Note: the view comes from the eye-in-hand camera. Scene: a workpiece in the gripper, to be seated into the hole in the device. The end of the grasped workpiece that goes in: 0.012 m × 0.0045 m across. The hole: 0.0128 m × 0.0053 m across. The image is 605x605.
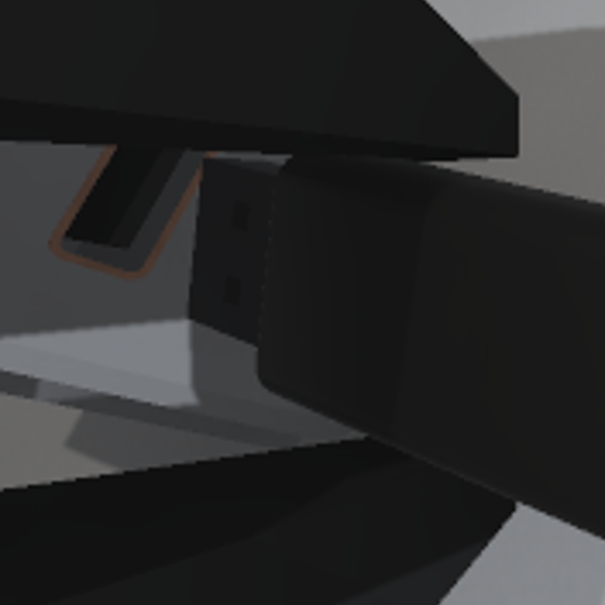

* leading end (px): (227, 238)
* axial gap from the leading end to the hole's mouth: 7 mm

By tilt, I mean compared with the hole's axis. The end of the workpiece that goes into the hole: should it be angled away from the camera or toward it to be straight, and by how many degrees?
Away from the camera, 3°

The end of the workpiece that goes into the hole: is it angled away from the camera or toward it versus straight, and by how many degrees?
Toward the camera, 3°

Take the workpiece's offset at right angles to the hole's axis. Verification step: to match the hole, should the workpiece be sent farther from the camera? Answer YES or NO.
NO
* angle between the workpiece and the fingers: 94 deg
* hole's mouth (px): (143, 183)

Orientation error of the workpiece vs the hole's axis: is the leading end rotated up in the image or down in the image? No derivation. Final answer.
up

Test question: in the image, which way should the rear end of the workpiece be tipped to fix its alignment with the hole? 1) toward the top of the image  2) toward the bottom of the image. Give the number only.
1
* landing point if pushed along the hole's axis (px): (183, 231)

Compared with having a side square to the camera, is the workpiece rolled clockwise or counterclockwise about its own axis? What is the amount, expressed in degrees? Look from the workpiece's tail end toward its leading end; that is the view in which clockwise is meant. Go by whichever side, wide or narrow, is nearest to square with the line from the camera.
counterclockwise, 21 deg
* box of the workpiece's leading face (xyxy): [184, 156, 268, 319]

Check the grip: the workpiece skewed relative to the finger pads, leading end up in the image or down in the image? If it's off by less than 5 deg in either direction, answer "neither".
up

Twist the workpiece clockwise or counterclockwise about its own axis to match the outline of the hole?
clockwise

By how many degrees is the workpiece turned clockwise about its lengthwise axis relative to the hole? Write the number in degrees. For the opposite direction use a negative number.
-24
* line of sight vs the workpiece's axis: 29 deg
